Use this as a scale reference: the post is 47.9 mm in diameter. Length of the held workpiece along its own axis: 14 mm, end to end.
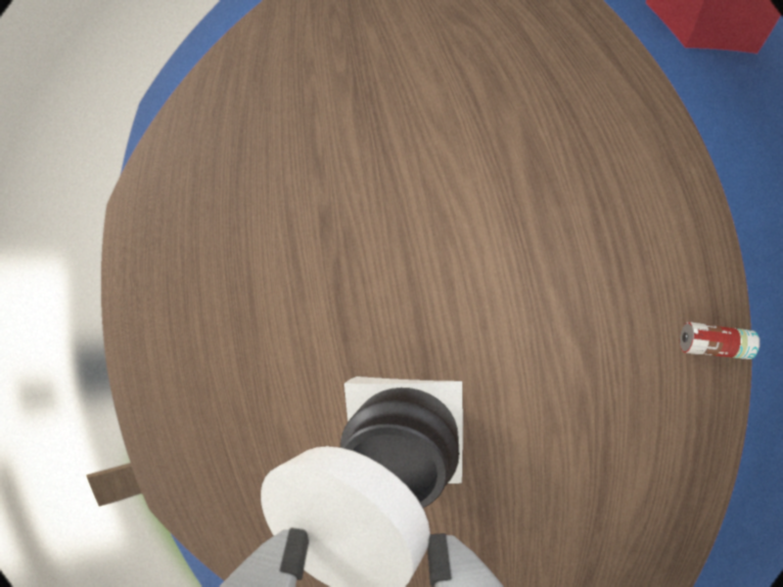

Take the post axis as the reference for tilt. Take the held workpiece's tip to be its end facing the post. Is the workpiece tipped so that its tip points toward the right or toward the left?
Its tip points toward the right.

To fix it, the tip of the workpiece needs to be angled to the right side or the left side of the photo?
It needs to be angled to the left side.

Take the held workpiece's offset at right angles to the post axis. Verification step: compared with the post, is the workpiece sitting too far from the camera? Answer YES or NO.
NO

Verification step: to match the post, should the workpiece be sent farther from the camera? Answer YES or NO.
YES

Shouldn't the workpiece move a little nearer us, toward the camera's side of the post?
No

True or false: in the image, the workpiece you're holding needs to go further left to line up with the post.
False

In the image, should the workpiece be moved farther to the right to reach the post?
Yes
